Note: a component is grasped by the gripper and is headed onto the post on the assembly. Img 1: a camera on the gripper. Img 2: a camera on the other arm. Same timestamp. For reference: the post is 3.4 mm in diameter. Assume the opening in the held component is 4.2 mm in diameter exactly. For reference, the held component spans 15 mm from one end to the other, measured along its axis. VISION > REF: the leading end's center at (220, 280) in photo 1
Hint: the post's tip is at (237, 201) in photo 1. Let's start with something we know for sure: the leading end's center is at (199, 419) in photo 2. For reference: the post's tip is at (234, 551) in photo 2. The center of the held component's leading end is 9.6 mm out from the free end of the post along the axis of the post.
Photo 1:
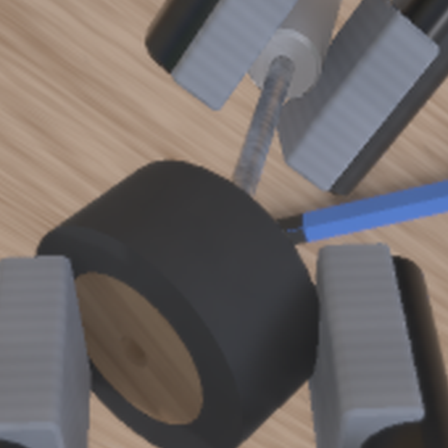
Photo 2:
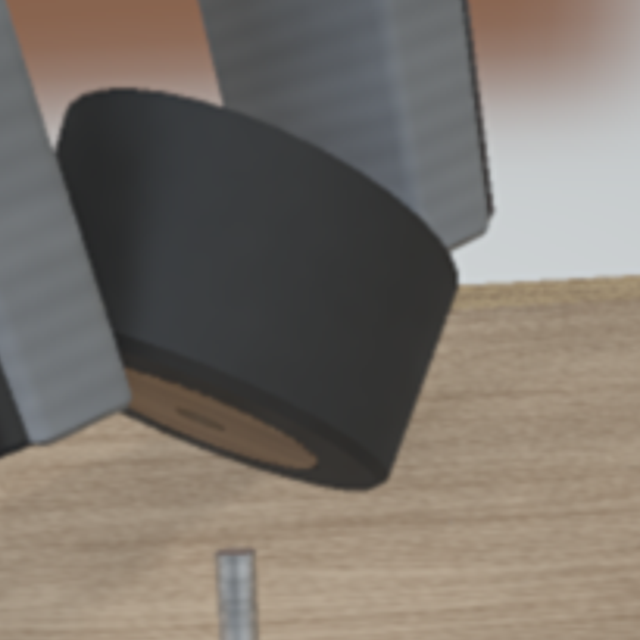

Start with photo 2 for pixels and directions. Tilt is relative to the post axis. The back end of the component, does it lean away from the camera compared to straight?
Yes

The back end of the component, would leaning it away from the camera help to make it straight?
No

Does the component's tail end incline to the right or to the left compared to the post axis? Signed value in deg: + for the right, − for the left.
23

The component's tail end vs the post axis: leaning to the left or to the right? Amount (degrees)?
23° right

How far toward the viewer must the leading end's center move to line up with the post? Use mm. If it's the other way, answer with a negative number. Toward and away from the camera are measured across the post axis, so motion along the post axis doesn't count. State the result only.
3.1

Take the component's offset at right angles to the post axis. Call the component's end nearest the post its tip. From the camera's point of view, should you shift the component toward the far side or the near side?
The near side
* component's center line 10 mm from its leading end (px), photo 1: (163, 327)
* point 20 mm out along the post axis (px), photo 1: (197, 320)
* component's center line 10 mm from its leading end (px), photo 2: (242, 285)
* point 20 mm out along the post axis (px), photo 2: (219, 261)
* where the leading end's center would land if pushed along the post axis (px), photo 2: (207, 545)
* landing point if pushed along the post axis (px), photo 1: (238, 226)
